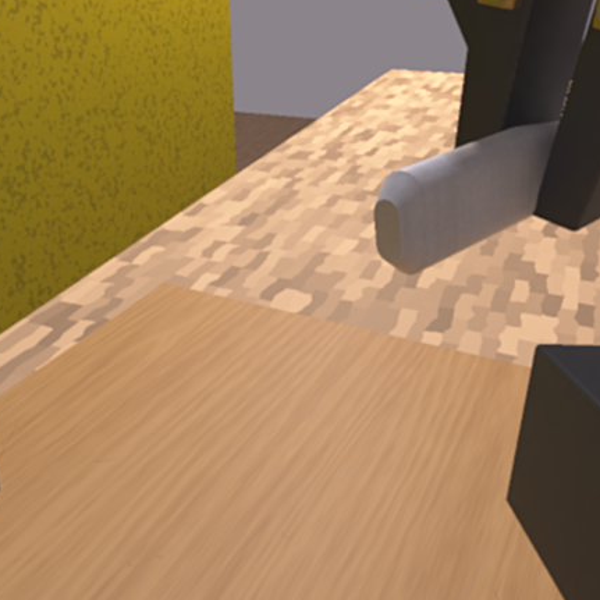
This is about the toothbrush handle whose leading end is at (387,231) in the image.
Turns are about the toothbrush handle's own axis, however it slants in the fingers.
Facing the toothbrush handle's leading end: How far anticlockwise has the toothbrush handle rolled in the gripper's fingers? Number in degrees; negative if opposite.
+16

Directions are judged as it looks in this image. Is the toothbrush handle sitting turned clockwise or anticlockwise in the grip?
anticlockwise
